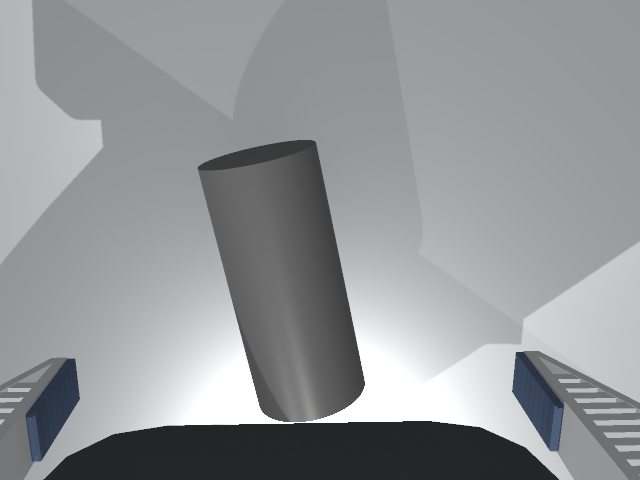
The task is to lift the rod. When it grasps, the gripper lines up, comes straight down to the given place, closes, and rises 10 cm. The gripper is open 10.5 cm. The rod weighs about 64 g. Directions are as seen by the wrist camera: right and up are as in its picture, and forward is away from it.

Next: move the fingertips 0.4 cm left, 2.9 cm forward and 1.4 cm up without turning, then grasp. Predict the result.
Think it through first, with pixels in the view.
Open fingertips: [102, 306] and [468, 302]
Their height above the table: 2.8 cm
Way in: clear.
The fingers overlap it by 0.7 cm from their tips.
They meet a corner or a slope.
That's too steep for friction to hold.
Answer: It slips out of the fingers as they lift.

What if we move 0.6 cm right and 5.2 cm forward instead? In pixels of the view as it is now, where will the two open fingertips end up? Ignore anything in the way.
[156, 343] and [482, 338]

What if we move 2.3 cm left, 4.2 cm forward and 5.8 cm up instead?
[53, 158] and [396, 157]

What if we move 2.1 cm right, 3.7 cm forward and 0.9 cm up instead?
[196, 320] and [546, 315]

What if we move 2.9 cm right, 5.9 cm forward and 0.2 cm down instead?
[233, 344] and [547, 340]

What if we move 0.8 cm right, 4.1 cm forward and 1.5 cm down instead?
[156, 397] and [500, 392]

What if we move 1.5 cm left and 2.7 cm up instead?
[14, 266] and [451, 261]
